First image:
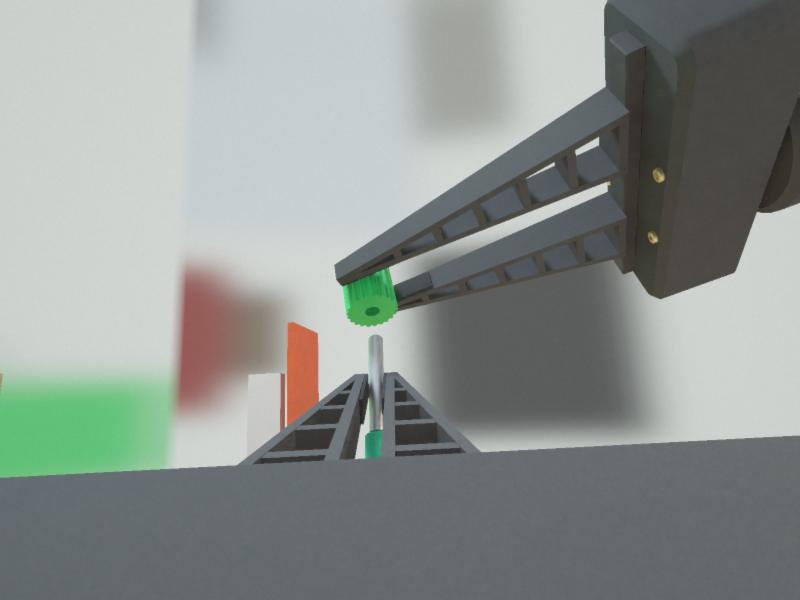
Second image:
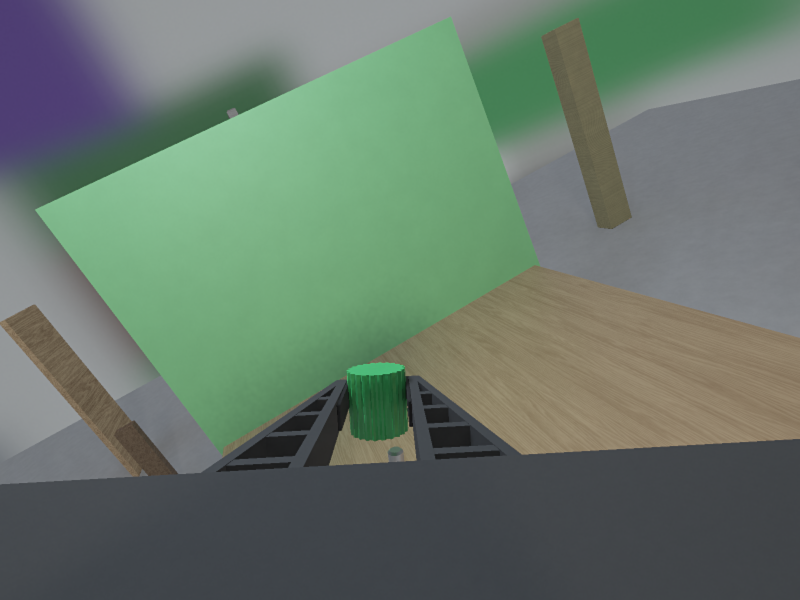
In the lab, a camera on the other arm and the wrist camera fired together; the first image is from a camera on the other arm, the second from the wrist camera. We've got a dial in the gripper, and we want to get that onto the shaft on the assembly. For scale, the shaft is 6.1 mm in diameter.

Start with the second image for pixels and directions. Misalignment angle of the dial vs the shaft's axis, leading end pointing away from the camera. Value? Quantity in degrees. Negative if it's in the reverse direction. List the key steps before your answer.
If it were straight, the dial would be seen about 61° from end-on
It's seen about 70° from end-on
Its rear end leans 70 - 61 = 9° away from the camera, so its leading end points toward the camera
Final answer: -9
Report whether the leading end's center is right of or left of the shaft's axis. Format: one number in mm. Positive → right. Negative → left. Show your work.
Leading end at [379, 430], shaft at [395, 449]
Gap along the axis ≈ 9.6 mm
Pushed straight on, it lands at [382, 452]
Its miss has a component of 13.2 px left
Scale that way ≈ 2.58 px/mm
Offset = 13.2 / 2.58 = 5.1 mm
Final answer: -5.1
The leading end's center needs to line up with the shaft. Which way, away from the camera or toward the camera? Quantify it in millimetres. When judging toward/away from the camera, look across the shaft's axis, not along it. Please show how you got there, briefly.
The second image: leading end at [379, 430], shaft at [395, 449]
The first image: leading end at [372, 311], shaft at [375, 336]
Let g be the gap along the axis, d the offset away from the second image's camera, and s the offset to the right in the second image
s ≈ -5.1 mm
In the second image it looks 7.8 mm out along the axis: 0.85 g + 0.52 d + 0.01 s = 7.8
In the first image it looks -1.1 mm across the axis (right is positive): -0.94 d + 0.34 s = -1.1
Solving: g = 9.6 mm, d = -0.7 mm
Final answer: 0.7 mm away
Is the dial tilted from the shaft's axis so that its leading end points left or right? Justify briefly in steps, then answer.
Leading end at [379, 430]
20 mm back along its center line: [376, 378]
If it were straight, that would be at [373, 381]
The difference has a component of 3.4 px right
At about 2.66 px/mm, that's 3.4 / 2.66 = 1.3 mm
Its rear end leans asin(1.3 / 20) = 4° that way, so its leading end points left
Final answer: left
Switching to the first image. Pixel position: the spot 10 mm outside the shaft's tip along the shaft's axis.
[375, 316]
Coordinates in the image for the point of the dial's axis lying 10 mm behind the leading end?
[369, 293]
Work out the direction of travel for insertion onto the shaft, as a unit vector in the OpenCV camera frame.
[0.05, 0.85, -0.53]
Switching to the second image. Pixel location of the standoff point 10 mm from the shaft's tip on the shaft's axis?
[392, 426]
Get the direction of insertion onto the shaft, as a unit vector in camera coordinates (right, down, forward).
[0.10, 0.97, 0.23]
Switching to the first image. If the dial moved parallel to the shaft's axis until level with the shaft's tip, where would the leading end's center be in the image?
[372, 331]
